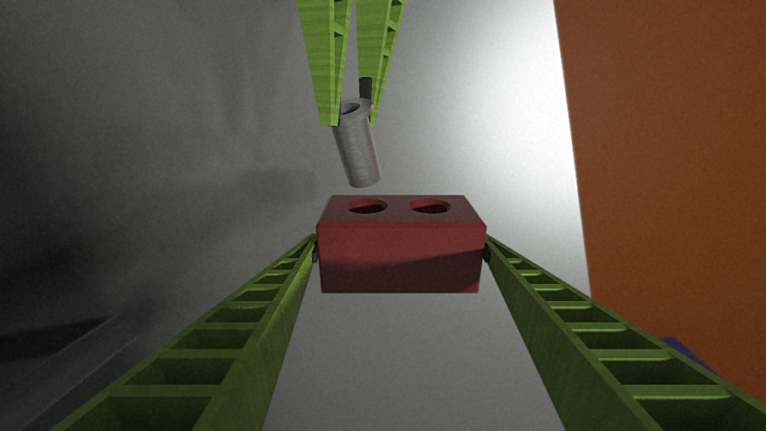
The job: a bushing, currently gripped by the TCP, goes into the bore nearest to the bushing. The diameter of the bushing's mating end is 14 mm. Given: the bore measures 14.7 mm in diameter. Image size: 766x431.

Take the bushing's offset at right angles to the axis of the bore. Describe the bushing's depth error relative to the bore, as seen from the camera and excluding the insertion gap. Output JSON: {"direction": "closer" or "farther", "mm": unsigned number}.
{"direction": "farther", "mm": 2.2}
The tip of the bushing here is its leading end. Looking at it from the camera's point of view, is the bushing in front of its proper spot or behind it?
behind
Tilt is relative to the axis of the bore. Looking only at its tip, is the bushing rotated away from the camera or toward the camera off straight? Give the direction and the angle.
Away from the camera, 16.4°
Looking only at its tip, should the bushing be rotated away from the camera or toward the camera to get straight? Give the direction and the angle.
Toward the camera, 16.4°
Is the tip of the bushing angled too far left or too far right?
Too far right
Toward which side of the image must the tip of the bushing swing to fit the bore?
Left
